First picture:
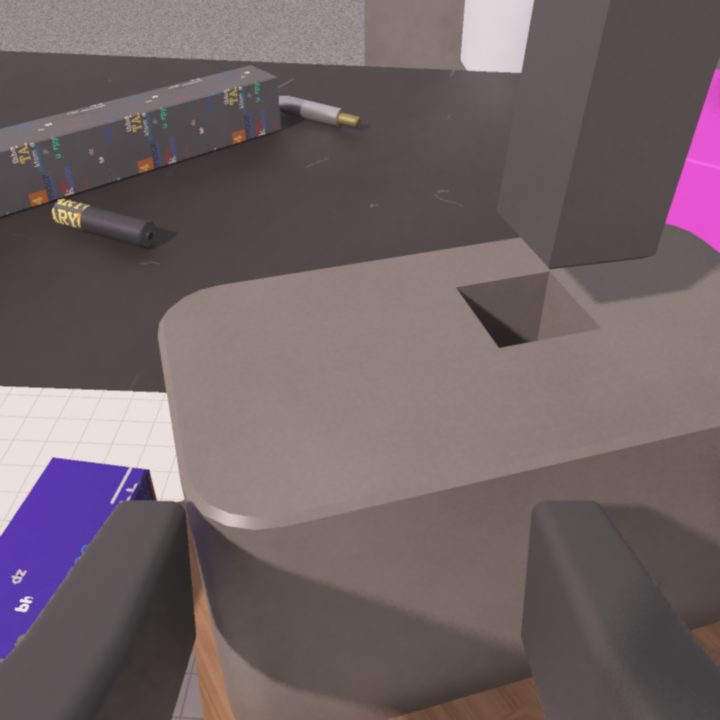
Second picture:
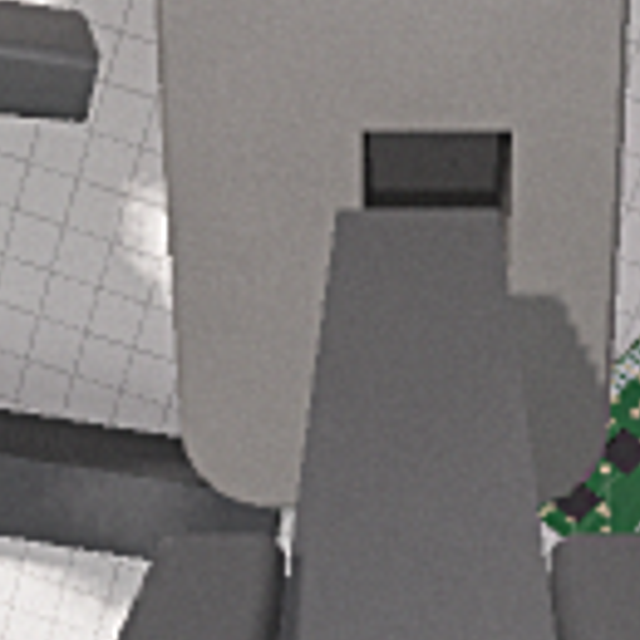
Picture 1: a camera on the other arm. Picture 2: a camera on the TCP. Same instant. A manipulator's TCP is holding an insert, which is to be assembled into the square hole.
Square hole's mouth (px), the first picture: (525, 307)
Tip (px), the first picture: (571, 238)
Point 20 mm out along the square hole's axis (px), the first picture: (543, 198)
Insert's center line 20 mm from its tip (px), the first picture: (602, 112)
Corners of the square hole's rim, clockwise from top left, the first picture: (455, 287), (549, 271), (601, 328), (498, 348)
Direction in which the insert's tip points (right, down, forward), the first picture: [-0.05, 0.79, 0.61]
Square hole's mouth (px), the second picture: (436, 201)
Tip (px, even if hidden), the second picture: (417, 279)
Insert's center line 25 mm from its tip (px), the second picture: (417, 385)
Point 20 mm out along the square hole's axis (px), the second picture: (438, 259)
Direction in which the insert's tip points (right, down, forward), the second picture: [0.00, -0.41, 0.91]
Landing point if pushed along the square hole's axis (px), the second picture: (417, 238)
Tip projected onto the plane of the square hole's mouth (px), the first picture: (557, 309)
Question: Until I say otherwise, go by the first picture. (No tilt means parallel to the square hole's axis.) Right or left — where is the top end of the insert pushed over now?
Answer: It is pushed over to the right.
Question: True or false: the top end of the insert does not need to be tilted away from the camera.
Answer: True
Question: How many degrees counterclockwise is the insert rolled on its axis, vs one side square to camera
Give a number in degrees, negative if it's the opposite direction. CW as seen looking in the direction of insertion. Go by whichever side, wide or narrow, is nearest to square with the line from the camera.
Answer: +35.0
